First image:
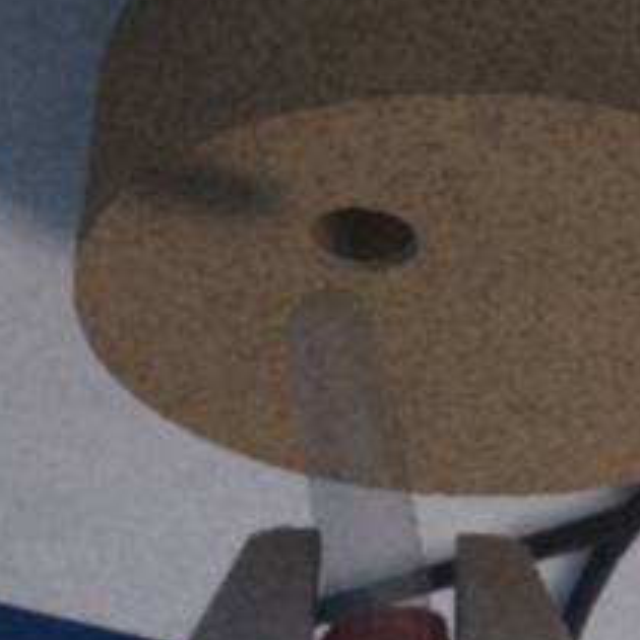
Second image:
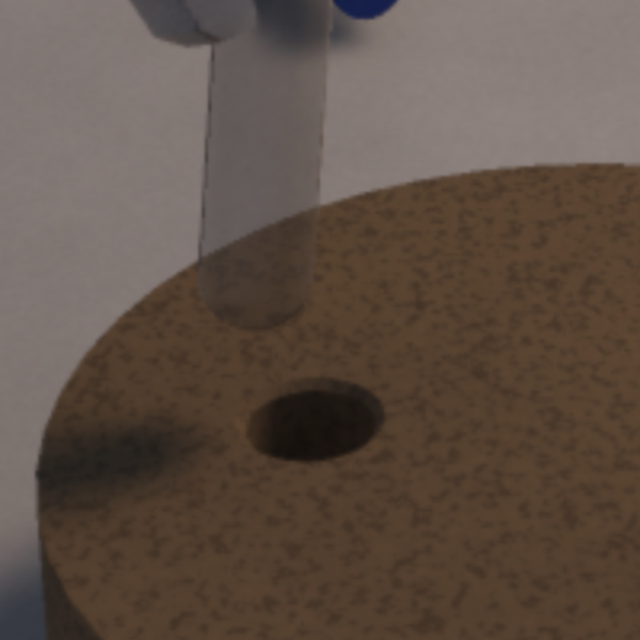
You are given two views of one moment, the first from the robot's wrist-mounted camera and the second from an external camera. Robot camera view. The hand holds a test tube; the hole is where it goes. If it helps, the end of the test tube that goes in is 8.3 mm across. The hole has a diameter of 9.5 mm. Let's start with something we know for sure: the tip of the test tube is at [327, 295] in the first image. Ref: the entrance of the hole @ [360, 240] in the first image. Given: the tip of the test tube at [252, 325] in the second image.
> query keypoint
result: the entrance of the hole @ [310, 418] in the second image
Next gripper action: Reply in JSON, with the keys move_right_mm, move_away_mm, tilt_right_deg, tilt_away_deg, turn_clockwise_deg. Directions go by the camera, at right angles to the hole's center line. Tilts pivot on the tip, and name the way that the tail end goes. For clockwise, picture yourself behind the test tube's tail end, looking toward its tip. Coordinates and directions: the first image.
{"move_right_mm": 2.6, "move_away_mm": 3.0, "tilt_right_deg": -11, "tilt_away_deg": 3, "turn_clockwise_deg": 0}
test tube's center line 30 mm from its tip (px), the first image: [379, 605]
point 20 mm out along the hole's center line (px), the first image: [350, 436]
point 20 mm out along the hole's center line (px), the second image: [300, 178]
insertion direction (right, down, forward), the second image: [0.00, 0.93, 0.38]
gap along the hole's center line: 7.8 mm
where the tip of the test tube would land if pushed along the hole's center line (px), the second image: [256, 417]
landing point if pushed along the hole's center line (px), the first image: [332, 221]
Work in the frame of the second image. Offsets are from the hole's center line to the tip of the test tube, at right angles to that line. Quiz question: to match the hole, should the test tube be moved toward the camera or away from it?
Toward it
